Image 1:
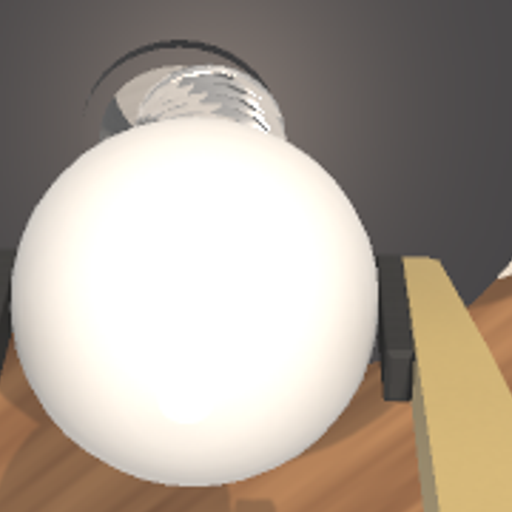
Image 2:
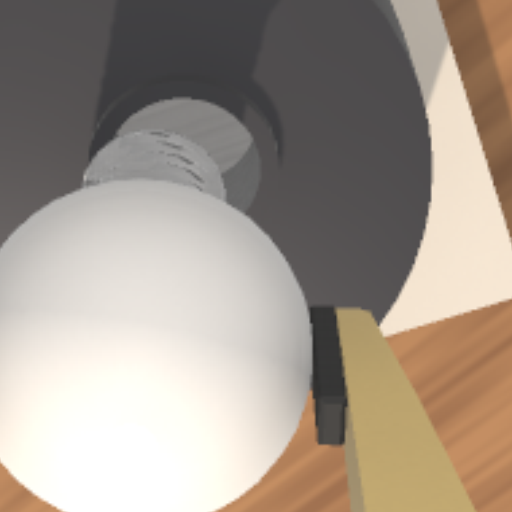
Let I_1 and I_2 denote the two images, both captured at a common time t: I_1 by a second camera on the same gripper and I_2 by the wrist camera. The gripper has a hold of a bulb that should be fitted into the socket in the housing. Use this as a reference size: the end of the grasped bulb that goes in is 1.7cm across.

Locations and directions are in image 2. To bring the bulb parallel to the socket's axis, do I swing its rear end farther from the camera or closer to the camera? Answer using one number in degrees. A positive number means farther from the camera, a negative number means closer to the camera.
0
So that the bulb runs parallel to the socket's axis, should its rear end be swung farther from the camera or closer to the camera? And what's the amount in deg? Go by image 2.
0°
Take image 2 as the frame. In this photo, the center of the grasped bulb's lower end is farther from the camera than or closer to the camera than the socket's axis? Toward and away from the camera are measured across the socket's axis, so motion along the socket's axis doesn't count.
Farther
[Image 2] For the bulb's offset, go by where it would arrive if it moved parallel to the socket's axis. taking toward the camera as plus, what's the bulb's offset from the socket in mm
-2.2 mm
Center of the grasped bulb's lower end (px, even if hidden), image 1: (210, 132)
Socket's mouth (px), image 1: (180, 141)
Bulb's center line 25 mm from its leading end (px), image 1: (200, 238)
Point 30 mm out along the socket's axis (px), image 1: (164, 271)
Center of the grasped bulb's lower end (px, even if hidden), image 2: (153, 193)
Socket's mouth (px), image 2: (183, 170)
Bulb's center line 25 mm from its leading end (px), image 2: (144, 293)
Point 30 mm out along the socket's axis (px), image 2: (176, 290)
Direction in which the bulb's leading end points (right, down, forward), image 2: [0.03, -0.44, 0.90]
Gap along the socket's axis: 2.0 mm
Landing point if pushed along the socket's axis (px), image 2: (154, 186)
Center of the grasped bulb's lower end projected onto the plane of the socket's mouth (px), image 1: (210, 125)
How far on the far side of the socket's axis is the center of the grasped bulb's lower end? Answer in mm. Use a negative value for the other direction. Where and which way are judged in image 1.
-2.3
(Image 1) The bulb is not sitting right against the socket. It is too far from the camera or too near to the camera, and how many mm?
Too near to the camera, by 2.3 mm.
